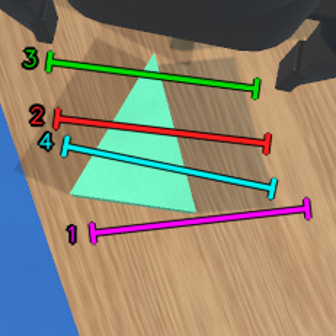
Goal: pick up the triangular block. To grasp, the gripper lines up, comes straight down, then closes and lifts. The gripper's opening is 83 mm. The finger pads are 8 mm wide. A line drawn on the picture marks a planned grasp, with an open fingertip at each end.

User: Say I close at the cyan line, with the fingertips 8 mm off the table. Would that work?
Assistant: Yes.
